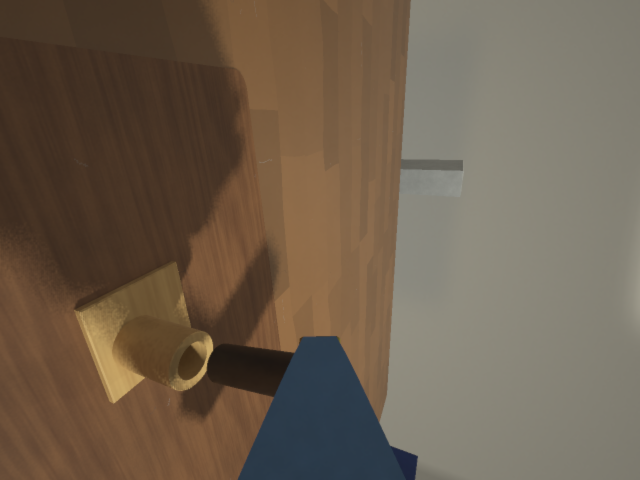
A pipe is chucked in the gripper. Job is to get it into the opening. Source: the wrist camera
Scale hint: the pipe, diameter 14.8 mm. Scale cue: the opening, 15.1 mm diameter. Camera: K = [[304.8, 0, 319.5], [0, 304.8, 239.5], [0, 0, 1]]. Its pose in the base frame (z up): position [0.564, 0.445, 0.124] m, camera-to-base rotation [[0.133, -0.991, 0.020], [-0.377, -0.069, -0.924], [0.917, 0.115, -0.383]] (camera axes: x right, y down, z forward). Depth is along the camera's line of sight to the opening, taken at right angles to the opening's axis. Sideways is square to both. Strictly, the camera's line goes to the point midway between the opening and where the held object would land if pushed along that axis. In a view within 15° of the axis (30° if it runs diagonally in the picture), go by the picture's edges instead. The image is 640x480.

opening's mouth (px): [193, 360]
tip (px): [222, 363]
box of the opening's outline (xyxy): [178, 341, 206, 380]
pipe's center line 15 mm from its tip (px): [250, 368]
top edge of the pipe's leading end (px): [229, 344]
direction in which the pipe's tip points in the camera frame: [-0.85, 0.08, 0.52]
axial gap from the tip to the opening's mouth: 12 mm
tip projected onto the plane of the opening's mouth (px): [198, 354]
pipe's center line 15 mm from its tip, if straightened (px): [253, 373]
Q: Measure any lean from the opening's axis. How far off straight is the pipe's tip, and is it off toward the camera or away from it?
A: 13°, away from the camera
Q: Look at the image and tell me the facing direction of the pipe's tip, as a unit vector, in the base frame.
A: [-0.18, -0.16, -0.97]
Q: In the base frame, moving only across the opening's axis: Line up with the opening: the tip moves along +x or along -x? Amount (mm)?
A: 2 mm -x
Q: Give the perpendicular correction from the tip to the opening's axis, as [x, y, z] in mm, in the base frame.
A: [-1.6, 2.4, 0.0]
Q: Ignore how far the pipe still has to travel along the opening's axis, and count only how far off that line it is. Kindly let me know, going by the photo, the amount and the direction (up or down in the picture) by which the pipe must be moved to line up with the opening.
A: Down, 3 mm
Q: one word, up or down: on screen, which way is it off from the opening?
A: up
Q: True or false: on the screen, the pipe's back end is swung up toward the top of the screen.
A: True
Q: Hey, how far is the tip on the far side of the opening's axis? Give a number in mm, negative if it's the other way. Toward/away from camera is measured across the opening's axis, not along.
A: 1
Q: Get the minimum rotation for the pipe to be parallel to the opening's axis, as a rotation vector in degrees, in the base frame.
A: [9, -11, 0]
